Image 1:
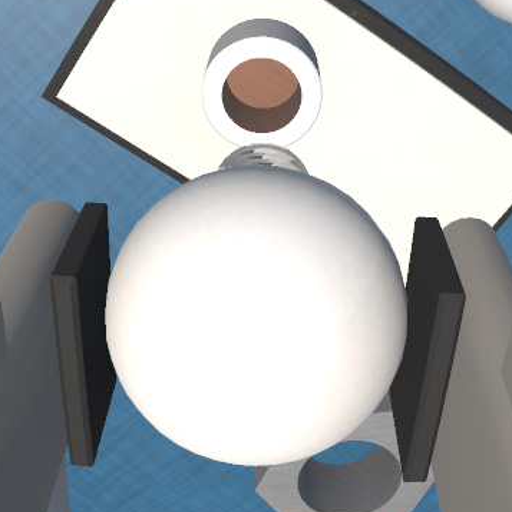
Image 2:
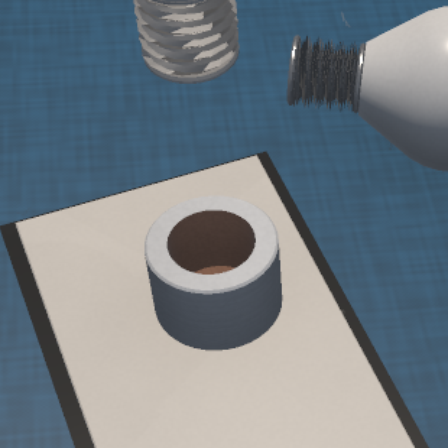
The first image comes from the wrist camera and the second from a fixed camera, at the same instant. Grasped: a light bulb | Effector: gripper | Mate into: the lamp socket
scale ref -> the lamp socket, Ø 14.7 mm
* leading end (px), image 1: (262, 186)
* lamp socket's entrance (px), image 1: (261, 96)
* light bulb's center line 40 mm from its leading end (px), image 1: (254, 359)
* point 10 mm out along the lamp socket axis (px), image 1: (260, 114)
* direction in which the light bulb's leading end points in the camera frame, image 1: [0.06, -0.42, 0.90]
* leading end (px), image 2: (191, 54)
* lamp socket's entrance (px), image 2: (211, 241)
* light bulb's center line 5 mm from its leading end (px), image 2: (188, 25)
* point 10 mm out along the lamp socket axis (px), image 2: (206, 198)
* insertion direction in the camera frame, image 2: [0.00, 0.61, 0.79]
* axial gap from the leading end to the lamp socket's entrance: 38.9 mm
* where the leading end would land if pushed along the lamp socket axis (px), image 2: (214, 244)
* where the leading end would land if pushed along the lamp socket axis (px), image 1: (266, 97)

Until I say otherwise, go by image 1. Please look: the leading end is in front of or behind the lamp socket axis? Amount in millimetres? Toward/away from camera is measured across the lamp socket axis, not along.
behind, 0.2 mm

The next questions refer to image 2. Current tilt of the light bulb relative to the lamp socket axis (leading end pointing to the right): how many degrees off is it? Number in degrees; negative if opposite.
0
